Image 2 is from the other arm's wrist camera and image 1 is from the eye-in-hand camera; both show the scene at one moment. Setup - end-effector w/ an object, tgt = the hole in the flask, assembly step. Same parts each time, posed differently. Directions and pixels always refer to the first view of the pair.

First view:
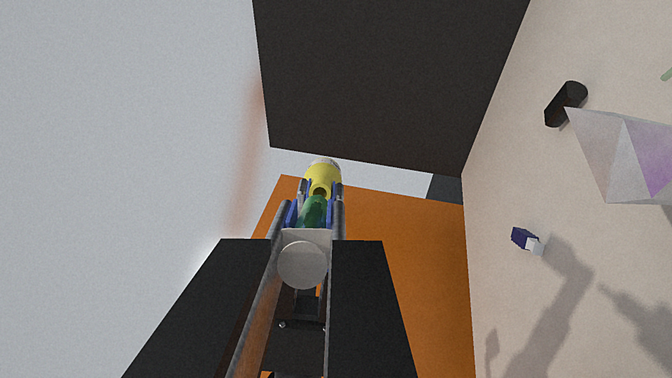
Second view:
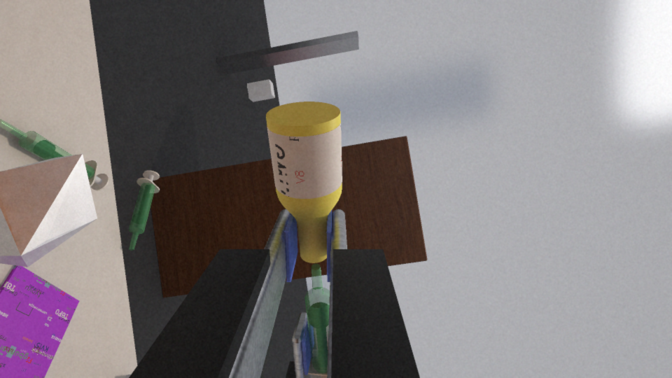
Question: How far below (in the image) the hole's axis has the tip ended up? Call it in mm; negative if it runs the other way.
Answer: 0.6

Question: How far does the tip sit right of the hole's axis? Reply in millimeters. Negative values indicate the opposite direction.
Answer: -0.2

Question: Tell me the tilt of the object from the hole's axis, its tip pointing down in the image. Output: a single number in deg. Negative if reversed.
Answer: 0

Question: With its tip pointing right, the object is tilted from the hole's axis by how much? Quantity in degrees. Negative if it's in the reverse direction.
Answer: 0

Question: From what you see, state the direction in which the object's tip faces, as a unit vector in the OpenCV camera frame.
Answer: [0.01, -0.22, 0.98]

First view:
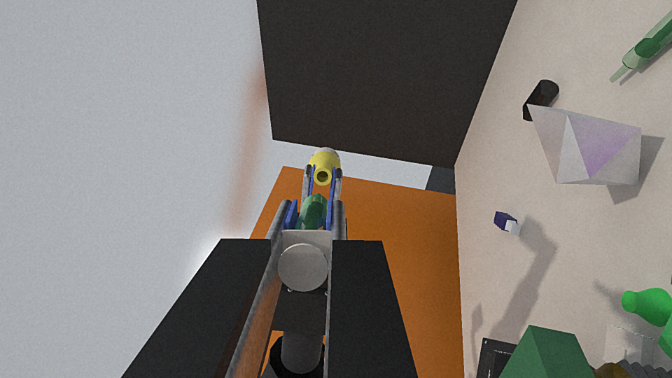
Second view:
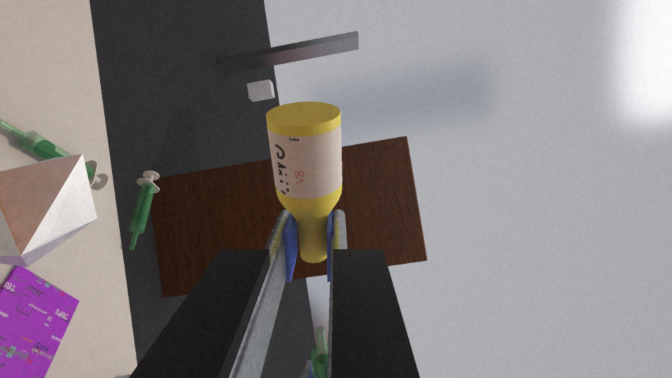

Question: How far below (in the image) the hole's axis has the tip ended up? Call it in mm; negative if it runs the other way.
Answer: 1.0

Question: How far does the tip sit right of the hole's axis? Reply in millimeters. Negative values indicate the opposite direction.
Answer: -0.2

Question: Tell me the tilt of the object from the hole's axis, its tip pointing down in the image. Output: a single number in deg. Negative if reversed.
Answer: 0

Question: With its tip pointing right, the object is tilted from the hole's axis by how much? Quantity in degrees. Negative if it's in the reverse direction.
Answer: 0

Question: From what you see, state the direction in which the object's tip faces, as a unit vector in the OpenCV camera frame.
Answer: [0.01, -0.23, 0.97]

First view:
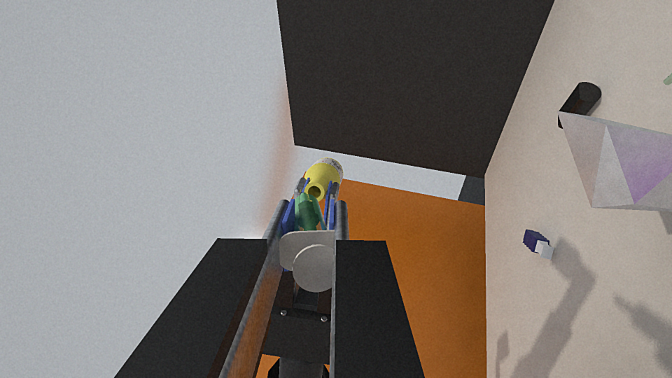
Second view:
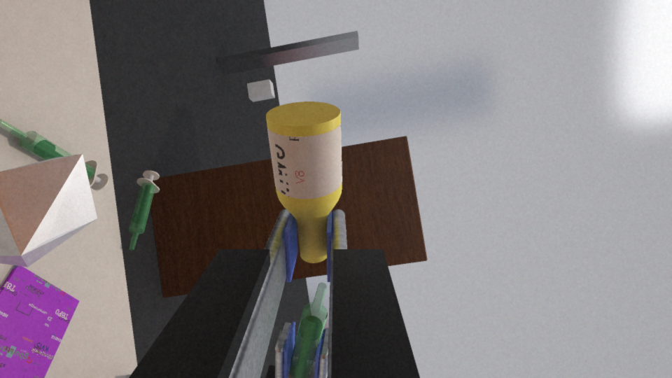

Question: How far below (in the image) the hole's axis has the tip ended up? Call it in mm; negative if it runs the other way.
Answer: -4.0

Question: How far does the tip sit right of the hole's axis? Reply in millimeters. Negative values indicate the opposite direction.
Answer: -2.0

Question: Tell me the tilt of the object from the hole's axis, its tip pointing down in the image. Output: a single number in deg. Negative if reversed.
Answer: -1

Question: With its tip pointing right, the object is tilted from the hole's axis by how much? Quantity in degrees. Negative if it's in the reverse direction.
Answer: -14

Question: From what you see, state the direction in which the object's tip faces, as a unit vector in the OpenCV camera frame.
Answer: [-0.14, -0.24, 0.96]

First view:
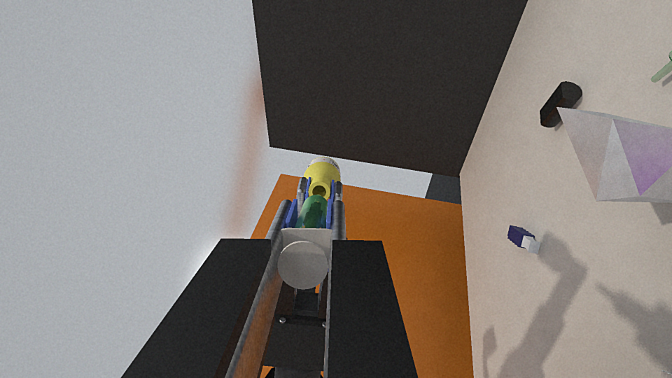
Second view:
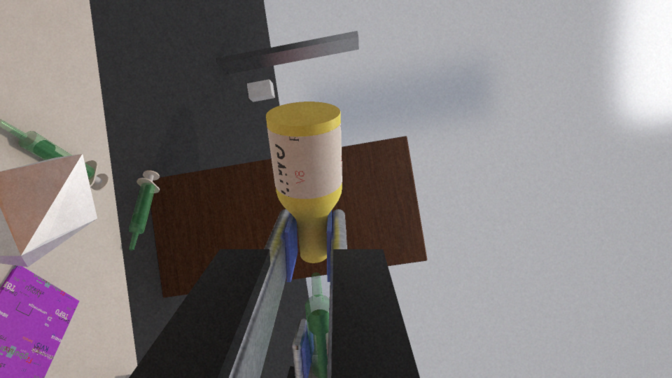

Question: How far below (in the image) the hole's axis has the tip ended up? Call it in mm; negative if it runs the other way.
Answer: 0.4

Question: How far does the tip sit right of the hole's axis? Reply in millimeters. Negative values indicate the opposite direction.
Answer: 0.2

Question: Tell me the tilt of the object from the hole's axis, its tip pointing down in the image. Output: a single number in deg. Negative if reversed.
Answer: 0

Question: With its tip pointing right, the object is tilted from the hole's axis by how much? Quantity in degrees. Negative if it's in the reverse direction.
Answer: 0

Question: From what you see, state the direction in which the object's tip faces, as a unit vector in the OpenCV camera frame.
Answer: [0.00, -0.22, 0.98]

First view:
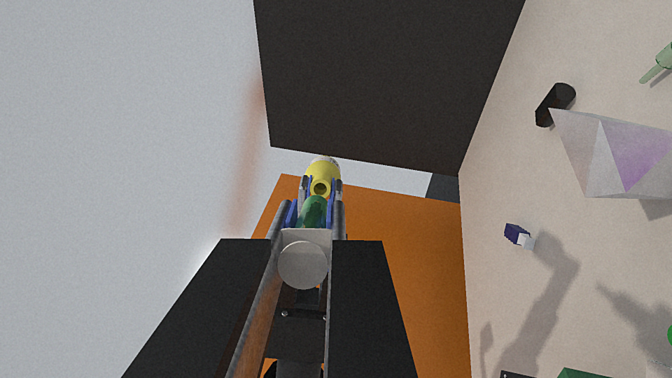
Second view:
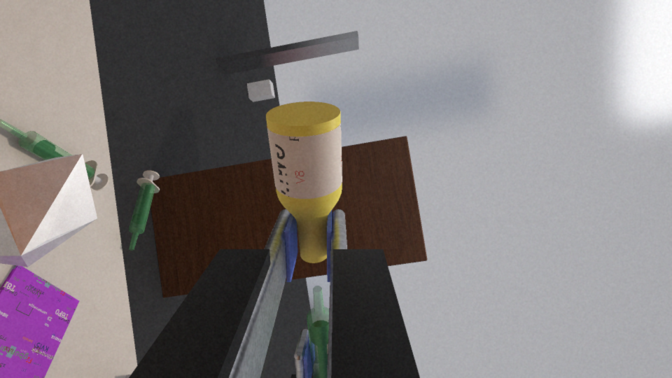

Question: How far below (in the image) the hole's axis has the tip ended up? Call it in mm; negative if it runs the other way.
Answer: 0.0

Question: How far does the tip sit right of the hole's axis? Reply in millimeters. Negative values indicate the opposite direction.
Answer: 0.0

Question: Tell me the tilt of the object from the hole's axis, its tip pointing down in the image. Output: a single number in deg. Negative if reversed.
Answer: 0

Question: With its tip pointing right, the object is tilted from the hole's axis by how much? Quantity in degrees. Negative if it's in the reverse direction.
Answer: 0

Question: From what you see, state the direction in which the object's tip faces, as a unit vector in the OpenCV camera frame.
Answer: [0.00, -0.22, 0.98]

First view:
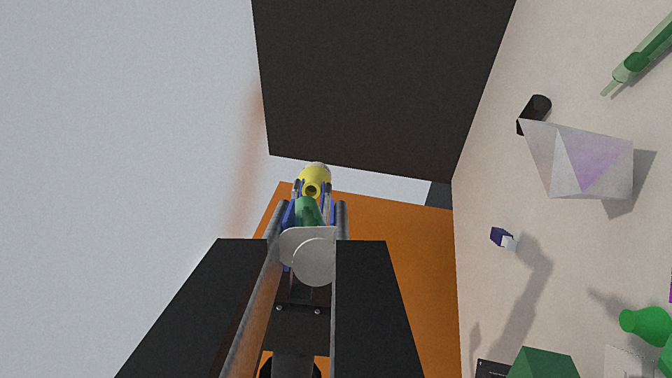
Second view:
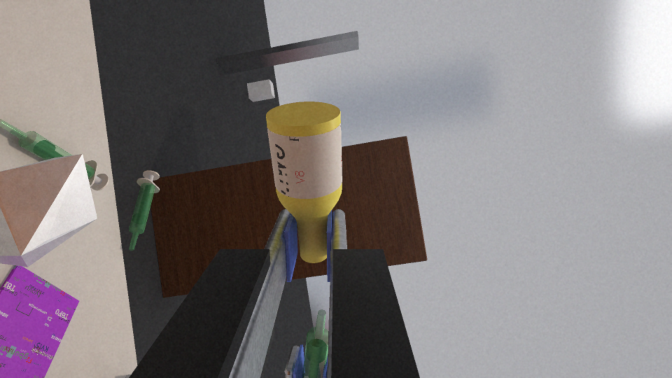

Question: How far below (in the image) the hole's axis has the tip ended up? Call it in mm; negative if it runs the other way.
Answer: -4.7

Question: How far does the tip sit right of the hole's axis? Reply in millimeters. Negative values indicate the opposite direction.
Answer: -0.4

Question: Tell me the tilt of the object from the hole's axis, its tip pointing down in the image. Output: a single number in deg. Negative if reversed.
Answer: 0

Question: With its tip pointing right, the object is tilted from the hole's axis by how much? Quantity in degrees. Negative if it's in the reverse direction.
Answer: -8

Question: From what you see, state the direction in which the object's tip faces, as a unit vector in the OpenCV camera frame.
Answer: [-0.14, -0.20, 0.97]
